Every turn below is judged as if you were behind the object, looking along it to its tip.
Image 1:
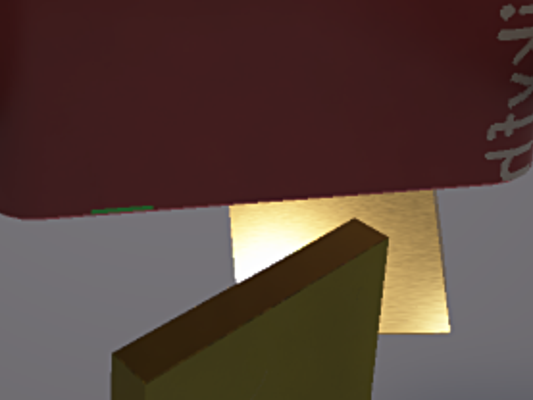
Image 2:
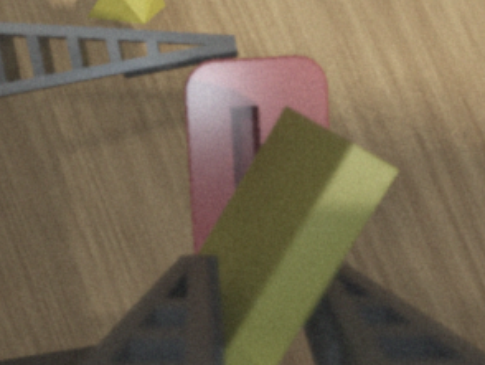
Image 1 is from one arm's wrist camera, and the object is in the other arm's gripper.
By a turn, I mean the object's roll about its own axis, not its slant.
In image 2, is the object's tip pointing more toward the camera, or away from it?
Away
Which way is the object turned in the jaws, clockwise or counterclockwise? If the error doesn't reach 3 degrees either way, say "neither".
Clockwise
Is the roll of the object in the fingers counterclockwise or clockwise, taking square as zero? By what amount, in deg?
Clockwise, 31 degrees
